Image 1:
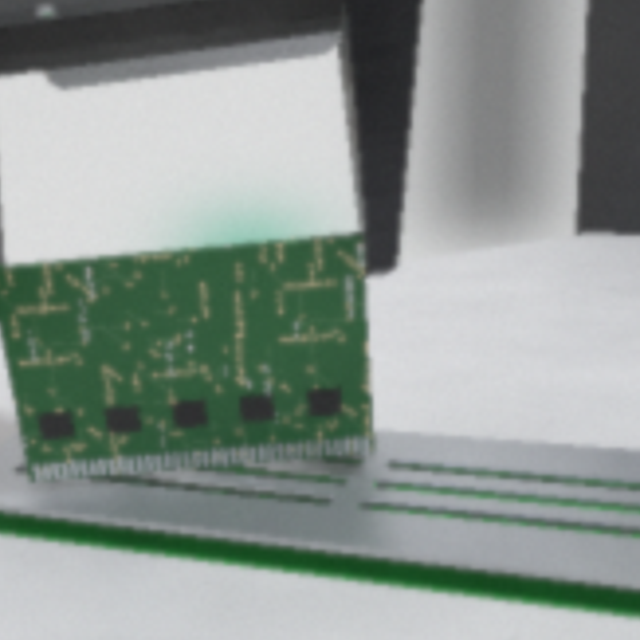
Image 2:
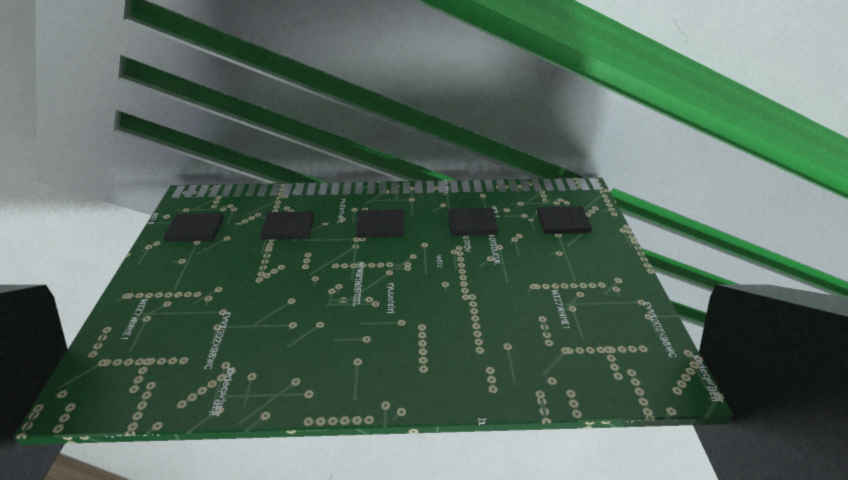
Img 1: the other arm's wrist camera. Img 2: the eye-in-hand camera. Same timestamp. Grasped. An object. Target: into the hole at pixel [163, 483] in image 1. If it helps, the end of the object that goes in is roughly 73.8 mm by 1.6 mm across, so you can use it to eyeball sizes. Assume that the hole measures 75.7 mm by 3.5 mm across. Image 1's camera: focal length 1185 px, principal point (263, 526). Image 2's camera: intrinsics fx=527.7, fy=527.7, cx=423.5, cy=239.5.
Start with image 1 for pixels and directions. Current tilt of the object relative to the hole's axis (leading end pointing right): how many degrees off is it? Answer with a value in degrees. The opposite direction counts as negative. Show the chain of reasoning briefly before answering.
Leading end at (201, 466)
30 mm back along its center line: (184, 332)
If it were straight, that would be at (183, 332)
The difference has a component of 0.8 px right
At about 4.96 px/mm, that's 0.8 / 4.96 = 0.2 mm
Its rear end leans asin(0.2 / 30) = 0° that way
=> 0

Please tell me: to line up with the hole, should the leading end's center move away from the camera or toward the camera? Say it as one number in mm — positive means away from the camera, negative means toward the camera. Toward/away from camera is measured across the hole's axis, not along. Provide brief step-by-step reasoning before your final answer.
Image 1: leading end at (201, 466), hole at (163, 483)
Image 2: leading end at (388, 184), hole at (344, 198)
Let g be the gap along the axis, d the offset away from image 1's camera, and s the offset to the right in image 1
s ≈ 8.5 mm
In image 1 it looks 2.2 mm out along the axis: 0.91 g + 0.42 d - 0.01 s = 2.2
In image 2 it looks -3.6 mm out along the axis: 0.56 g - 0.78 d - 0.28 s = -3.6
Solving: g = 1.3 mm, d = 2.5 mm
=> -2.5

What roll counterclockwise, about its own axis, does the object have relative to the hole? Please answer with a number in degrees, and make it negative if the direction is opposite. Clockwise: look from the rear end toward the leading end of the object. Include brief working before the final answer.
Across its leading end, its midline runs from (38, 480) to (367, 452)
Matched to the hole, that would run from (61, 452) to (358, 483)
So it's rolled about 24° counterclockwise
=> 24

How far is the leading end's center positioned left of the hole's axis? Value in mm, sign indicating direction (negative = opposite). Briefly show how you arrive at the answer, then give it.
Leading end at (201, 466), hole at (163, 483)
Gap along the axis ≈ 1.3 mm
Pushed straight in, it lands at (202, 472)
Its miss has a component of 40.1 px right
Scale that way ≈ 4.71 px/mm
Offset = 40.1 / 4.71 = 8.5 mm
=> -8.5
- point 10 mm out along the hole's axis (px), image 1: (156, 439)
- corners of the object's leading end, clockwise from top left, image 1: (38, 479), (367, 451), (367, 454), (37, 482)
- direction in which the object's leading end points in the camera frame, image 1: [0.09, 0.88, 0.47]
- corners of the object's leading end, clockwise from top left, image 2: (180, 184), (593, 176), (591, 184), (182, 192)
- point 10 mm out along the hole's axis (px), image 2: (338, 232)
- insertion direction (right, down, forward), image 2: [-0.03, -0.62, 0.78]
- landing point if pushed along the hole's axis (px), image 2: (389, 180)

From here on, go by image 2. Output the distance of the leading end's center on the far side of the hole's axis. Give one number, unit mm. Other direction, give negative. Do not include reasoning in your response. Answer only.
-4.8
